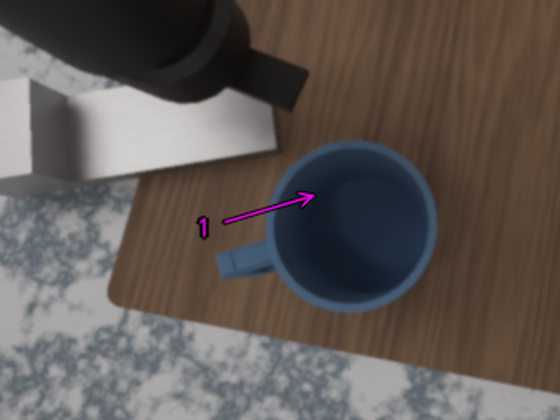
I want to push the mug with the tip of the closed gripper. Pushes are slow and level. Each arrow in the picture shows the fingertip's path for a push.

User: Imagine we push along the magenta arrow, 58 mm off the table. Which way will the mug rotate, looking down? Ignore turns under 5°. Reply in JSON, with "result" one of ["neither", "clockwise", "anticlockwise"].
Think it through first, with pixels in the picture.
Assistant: The push goes from (224, 222) to (312, 195).
In the picture, it goes mostly right.
The center of mass is at (351, 234). Projected to the push's height, it's at (346, 231).
The push's line passes above the center of mass.
Pushing right, above the center of mass, turns it clockwise.
Answer: {"result": "clockwise"}
